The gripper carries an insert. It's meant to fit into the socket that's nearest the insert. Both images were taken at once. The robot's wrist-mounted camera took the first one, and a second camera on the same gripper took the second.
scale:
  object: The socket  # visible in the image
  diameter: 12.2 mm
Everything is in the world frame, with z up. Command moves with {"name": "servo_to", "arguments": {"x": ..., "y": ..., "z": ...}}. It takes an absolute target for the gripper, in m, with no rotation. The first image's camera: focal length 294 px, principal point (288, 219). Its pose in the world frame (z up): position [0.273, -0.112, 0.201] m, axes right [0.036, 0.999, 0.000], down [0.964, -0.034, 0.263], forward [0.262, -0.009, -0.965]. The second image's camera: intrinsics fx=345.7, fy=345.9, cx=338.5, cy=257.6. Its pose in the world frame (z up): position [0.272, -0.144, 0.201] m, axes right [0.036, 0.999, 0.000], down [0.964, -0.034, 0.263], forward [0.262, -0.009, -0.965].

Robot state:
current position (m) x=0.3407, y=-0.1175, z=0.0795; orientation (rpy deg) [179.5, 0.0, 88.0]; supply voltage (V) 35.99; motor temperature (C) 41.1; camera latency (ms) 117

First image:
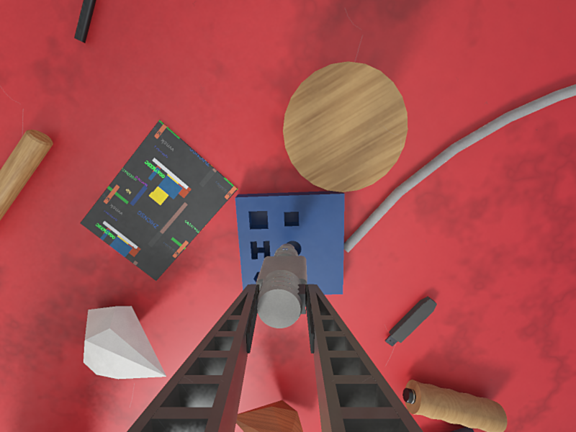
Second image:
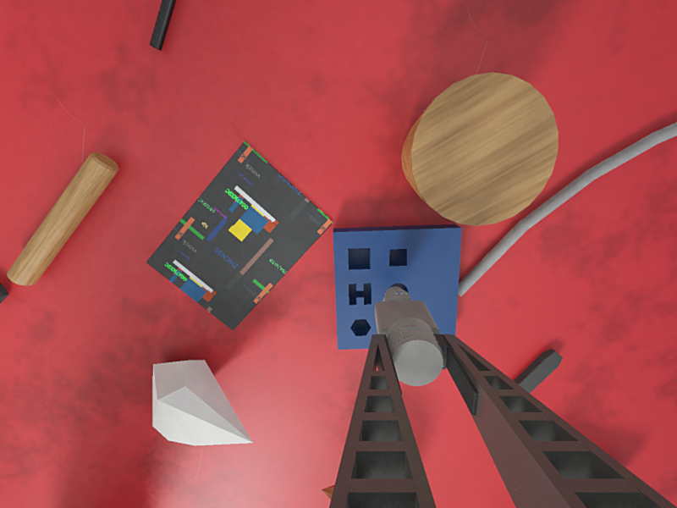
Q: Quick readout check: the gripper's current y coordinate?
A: -0.1175
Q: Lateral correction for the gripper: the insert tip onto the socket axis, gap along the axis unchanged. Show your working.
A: Now at x=0.3407, y=-0.1175, z=0.0795
Move by x=0.0032, y=0.0036, z=0.0000
x: 0.3407 + 0.0032 = 0.3439
y: -0.1175 + 0.0036 = -0.1139
z: 0.0795 + 0.0000 = 0.0795
Final answer: {"name": "servo_to", "arguments": {"x": 0.3439, "y": -0.1139, "z": 0.0795}}
